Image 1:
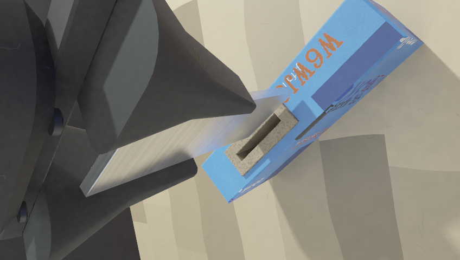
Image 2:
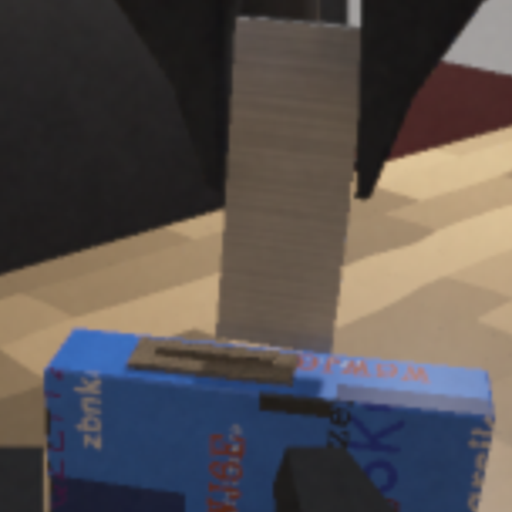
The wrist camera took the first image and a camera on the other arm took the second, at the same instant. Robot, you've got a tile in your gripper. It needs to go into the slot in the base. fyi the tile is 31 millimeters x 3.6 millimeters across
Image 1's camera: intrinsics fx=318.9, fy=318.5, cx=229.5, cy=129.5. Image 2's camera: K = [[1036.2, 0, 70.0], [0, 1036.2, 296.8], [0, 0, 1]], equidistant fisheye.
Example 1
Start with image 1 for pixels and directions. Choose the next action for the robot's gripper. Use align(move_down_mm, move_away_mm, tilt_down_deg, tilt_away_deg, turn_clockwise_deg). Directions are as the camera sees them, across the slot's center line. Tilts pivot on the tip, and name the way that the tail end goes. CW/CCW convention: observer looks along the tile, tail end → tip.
align(10.0, 12.3, 0, 3, -1)
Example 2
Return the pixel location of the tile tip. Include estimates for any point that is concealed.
(267, 113)
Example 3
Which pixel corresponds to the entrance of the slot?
(257, 138)
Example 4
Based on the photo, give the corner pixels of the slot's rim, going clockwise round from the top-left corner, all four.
(274, 113), (280, 120), (241, 161), (236, 154)
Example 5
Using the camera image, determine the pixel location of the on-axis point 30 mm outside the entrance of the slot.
(219, 152)
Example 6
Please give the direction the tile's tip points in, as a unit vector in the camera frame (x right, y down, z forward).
[0.55, -0.17, 0.82]
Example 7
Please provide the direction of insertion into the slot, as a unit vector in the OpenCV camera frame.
[0.59, -0.17, 0.79]
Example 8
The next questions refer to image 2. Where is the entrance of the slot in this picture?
(213, 357)
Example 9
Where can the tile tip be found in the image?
(273, 343)
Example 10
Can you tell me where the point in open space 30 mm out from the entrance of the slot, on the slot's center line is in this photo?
(217, 250)
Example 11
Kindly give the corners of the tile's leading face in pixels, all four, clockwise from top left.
(217, 332), (332, 349), (331, 355), (215, 338)
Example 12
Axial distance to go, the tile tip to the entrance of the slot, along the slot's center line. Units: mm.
3.9 mm
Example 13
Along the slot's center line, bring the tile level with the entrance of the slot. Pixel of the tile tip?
(273, 357)
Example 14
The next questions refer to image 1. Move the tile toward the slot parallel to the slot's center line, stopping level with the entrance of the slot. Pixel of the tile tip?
(271, 112)
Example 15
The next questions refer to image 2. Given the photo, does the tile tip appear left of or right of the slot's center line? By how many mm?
15.7 mm right
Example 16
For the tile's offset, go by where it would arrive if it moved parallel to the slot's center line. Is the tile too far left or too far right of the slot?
right
